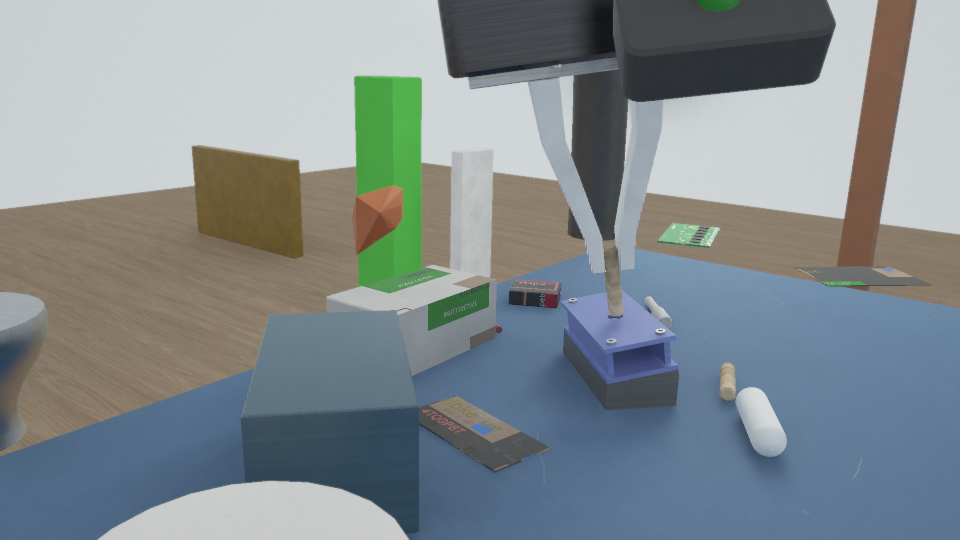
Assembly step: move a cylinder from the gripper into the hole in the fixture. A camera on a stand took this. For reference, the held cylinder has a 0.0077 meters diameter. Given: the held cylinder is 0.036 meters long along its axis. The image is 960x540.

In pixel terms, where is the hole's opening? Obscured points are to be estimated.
(615, 316)
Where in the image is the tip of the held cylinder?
(616, 315)
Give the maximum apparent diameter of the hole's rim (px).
16 px
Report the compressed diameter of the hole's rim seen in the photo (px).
6 px
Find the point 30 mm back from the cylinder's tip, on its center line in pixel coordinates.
(610, 259)
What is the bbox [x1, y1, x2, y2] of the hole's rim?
[607, 313, 623, 319]
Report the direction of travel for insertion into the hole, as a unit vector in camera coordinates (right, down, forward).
[0.14, 0.95, 0.29]
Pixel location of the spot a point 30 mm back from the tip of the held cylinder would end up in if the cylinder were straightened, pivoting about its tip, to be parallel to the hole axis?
(611, 259)
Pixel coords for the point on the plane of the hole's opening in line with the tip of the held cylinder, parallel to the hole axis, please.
(616, 319)
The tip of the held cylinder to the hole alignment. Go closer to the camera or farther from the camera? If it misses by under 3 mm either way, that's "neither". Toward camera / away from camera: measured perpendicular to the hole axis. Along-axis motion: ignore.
Farther
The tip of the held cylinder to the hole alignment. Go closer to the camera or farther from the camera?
Farther
